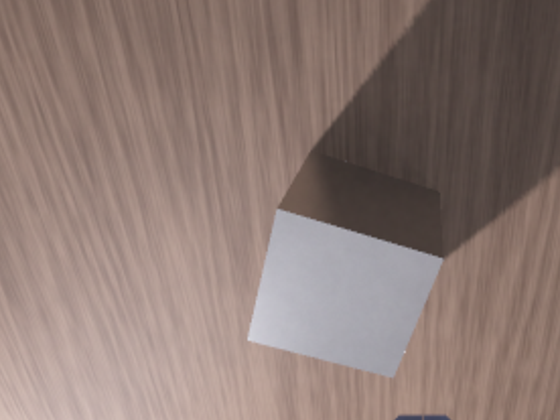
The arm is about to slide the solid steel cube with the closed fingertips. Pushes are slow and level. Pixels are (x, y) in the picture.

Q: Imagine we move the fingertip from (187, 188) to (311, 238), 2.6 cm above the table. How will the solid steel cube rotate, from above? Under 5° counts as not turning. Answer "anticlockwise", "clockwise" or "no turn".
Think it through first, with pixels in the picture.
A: In the picture, it goes mostly right.
The center of mass is at (350, 260). Projected to the push's height, it's at (352, 254).
The push's line passes through the center of mass.
Pushing right, through the center of mass, slides it with almost no turn.
Answer: no turn
